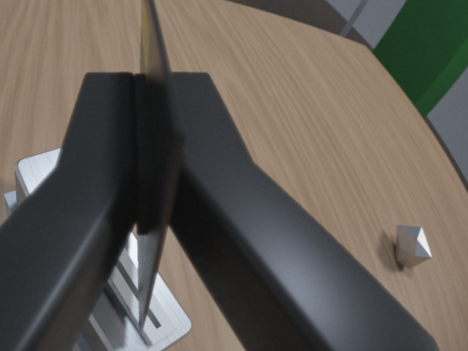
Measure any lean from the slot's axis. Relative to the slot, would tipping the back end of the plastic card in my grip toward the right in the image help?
Yes
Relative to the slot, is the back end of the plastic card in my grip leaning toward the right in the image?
No
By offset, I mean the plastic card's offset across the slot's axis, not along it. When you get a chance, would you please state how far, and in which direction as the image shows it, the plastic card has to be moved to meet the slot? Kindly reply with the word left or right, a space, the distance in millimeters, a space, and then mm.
left 6.0 mm
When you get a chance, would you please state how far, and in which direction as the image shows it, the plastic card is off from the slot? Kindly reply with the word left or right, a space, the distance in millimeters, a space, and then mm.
right 6.0 mm
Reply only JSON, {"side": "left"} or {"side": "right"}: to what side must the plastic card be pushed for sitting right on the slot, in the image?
{"side": "left"}
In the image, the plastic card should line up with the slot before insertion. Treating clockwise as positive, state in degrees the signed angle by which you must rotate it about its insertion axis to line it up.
-32°
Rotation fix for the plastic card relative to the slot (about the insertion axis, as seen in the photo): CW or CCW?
CCW
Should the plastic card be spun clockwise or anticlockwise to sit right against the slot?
anticlockwise
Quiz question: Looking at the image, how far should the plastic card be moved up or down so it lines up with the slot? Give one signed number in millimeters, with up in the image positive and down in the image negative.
-0.7 mm
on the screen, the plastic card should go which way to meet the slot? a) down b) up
a
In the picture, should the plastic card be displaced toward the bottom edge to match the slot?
Yes
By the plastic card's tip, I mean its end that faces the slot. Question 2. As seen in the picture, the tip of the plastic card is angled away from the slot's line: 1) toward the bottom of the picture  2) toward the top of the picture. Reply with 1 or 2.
1
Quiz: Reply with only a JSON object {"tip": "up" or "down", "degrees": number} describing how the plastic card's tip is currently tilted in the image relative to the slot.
{"tip": "down", "degrees": 8}
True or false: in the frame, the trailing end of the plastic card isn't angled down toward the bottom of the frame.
True
